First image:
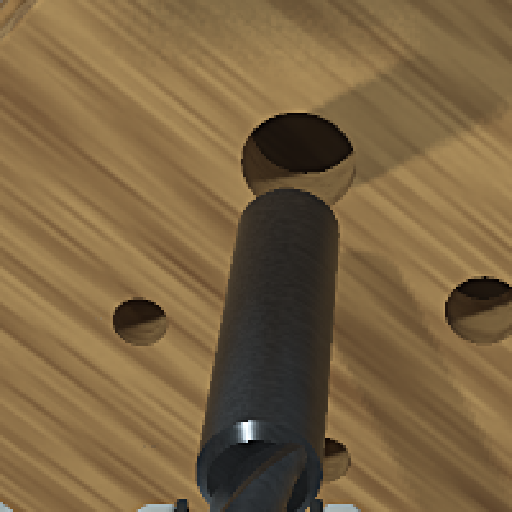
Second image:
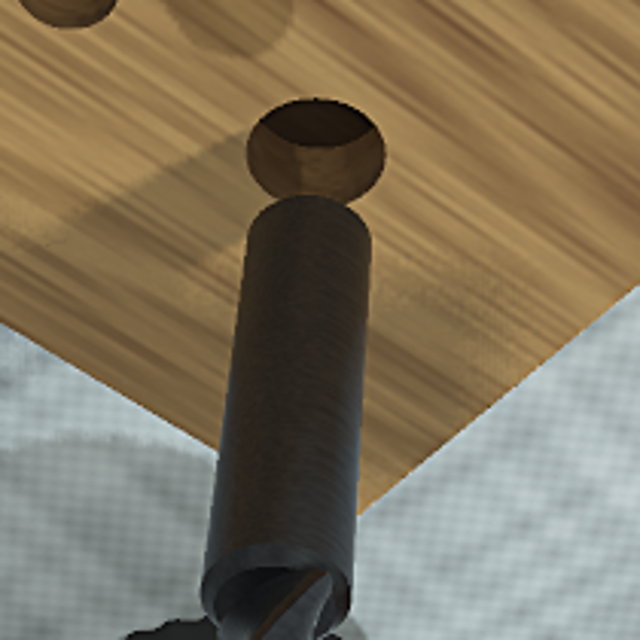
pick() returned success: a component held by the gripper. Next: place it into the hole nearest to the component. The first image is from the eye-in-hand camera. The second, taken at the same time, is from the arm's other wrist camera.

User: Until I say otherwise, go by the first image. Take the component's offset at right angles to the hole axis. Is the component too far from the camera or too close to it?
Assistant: Too far from the camera, by 1 mm.
